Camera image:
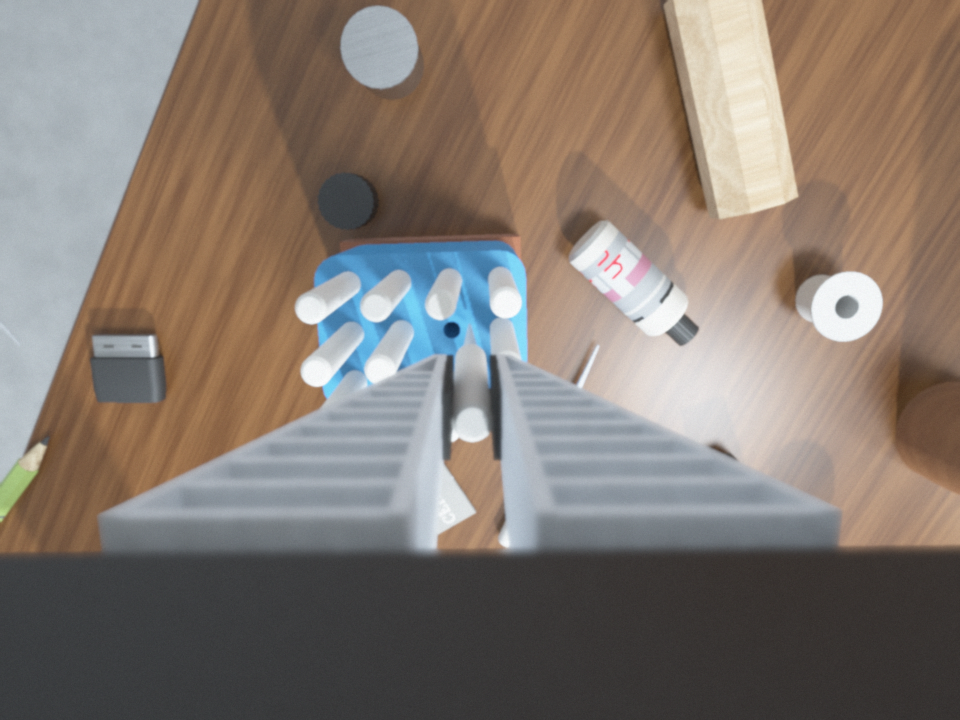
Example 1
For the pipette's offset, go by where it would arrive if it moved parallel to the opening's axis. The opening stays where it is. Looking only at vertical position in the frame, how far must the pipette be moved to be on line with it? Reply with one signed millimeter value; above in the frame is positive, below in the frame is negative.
-2.3 mm
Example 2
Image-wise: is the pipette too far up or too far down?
Too far up
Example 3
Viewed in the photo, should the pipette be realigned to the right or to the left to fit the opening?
Left
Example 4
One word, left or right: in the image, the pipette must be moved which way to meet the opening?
left
